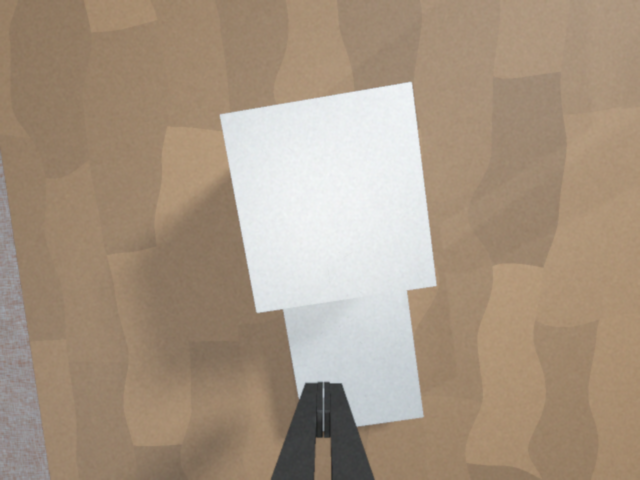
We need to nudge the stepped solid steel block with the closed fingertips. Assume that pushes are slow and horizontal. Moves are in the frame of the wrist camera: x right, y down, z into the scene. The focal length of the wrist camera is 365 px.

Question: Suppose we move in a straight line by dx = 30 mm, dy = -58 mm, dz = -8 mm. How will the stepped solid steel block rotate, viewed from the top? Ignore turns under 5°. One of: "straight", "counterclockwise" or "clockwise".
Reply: counterclockwise

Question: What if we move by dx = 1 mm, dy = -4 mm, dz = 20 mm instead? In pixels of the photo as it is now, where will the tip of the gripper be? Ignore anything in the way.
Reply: (324, 363)

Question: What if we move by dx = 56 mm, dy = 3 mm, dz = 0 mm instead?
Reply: (482, 402)

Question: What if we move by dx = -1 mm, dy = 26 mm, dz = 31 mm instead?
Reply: (321, 422)

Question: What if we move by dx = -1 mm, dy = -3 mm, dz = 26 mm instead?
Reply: (321, 361)
